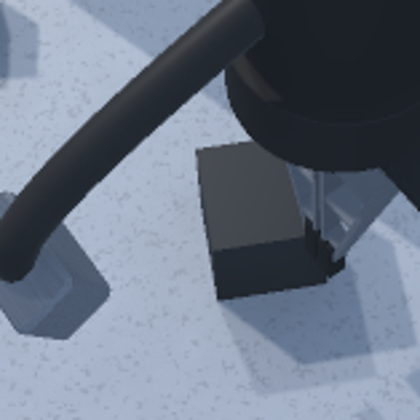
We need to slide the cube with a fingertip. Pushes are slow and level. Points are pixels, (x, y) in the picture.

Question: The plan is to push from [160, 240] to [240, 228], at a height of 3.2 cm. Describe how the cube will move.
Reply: It slides, and turns counterclockwise by about 25° (seen from above).
